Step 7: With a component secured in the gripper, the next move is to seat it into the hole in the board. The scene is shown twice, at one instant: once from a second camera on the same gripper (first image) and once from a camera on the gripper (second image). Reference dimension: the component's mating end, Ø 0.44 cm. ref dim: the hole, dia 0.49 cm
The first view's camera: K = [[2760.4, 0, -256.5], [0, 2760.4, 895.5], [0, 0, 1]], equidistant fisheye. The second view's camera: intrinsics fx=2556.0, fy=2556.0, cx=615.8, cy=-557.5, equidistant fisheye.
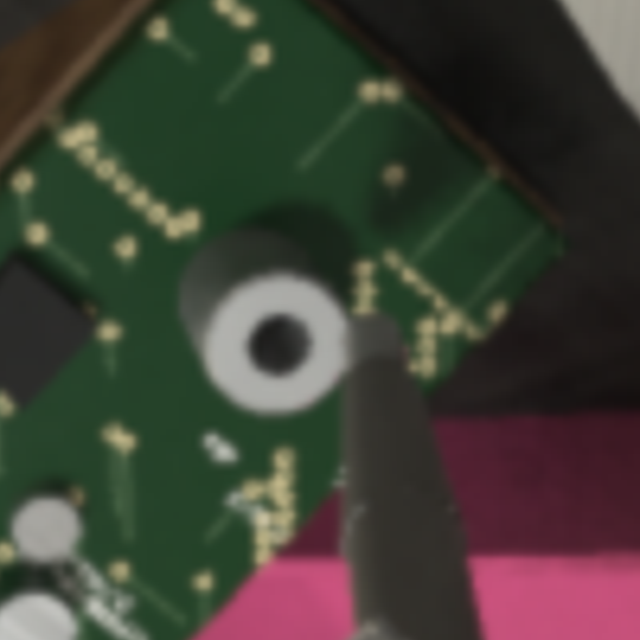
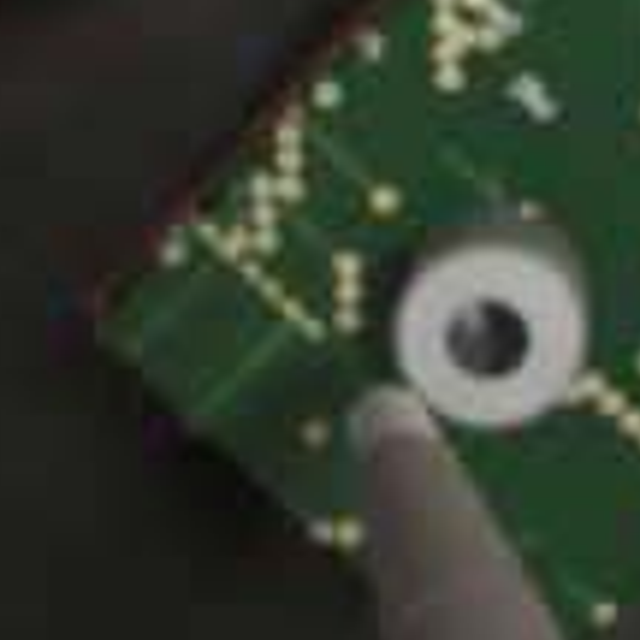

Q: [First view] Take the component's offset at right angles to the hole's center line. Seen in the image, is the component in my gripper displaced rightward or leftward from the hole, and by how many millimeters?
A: Rightward, 4.8 mm
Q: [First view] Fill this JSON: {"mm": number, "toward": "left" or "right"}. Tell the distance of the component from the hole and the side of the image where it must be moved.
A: {"mm": 4.8, "toward": "left"}
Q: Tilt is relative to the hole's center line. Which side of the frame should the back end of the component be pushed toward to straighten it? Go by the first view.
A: Right
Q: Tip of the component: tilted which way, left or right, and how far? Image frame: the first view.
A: 10° to the right
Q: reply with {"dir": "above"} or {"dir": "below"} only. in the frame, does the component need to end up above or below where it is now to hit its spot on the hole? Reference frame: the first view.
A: {"dir": "below"}
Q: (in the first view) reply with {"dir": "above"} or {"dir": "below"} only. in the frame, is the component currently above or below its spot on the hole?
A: {"dir": "above"}
